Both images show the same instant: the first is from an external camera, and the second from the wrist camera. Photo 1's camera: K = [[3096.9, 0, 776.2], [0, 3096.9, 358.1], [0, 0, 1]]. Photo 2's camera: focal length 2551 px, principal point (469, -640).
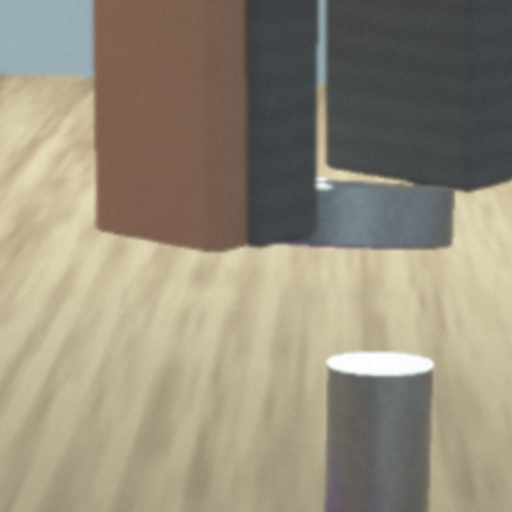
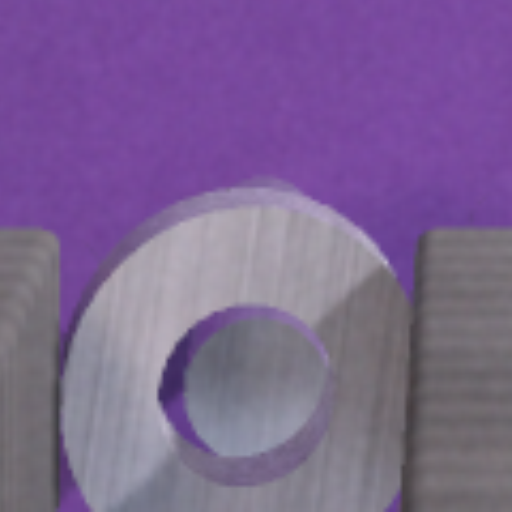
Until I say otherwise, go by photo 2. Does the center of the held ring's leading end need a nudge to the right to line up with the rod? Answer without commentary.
Yes

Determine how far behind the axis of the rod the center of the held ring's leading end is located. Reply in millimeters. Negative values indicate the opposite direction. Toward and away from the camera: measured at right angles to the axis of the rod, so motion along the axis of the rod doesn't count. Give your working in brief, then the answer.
Photo 2: leading end at (240, 368), rod at (256, 391)
Photo 1: leading end at (330, 241), rod at (380, 363)
Let g be the gap along the axis, d the offset away from photo 2's camera, and s the offset to the right in photo 2
s ≈ -1.0 mm
In photo 2 it looks -1.2 mm out along the axis: 0.34 g + 0.94 d + 0.01 s = -1.2
In photo 1 it looks 10.0 mm out along the axis: 0.98 g - 0.12 d + 0.14 s = 10.0
Solving: g = 9.8 mm, d = -4.8 mm
So: -4.8

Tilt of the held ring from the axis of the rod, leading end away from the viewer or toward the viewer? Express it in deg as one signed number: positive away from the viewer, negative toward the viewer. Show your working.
If it were straight, the held ring would be seen about 19° from end-on
It's seen about 17° from end-on
Its tail end leans 19 - 17 = 2° toward the viewer, so its leading end points away from the viewer
So: +2

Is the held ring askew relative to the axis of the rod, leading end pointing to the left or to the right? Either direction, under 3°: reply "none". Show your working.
Leading end at (240, 368)
10 mm back along its center line: (254, 426)
If it were straight, that would be at (237, 435)
The difference has a component of 16.5 px to the right
At about 18.97 px/mm, that's 16.5 / 18.97 = 0.9 mm
Its tail end leans asin(0.9 / 10) = 5° that way, so its leading end points to the left
So: Left
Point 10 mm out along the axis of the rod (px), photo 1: (383, 244)
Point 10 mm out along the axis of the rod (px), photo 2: (254, 455)
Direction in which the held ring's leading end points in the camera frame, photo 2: [-0.16, 0.08, 0.98]
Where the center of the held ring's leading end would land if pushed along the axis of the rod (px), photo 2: (243, 310)
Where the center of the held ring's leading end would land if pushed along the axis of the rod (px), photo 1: (328, 357)
